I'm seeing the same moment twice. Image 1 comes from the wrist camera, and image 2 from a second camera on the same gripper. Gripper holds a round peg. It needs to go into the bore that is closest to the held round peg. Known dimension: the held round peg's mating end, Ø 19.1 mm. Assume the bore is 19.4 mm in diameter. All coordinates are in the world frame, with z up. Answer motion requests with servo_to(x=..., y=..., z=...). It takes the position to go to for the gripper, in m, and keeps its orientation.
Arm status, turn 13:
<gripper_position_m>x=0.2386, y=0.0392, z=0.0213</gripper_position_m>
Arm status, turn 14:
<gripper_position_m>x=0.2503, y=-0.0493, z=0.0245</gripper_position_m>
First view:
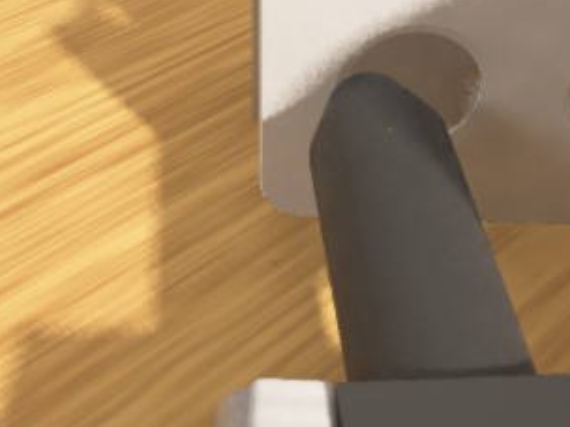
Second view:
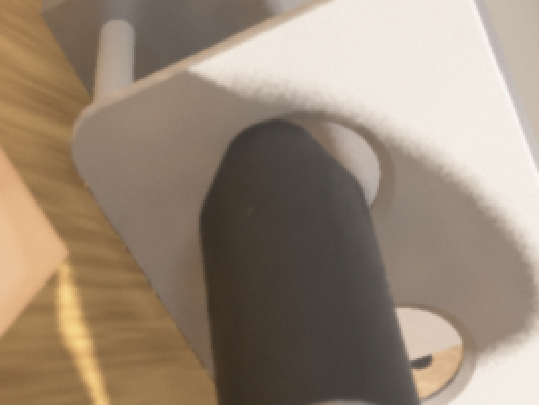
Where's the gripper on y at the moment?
-0.0493
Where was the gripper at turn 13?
x=0.2386, y=0.0392, z=0.0213
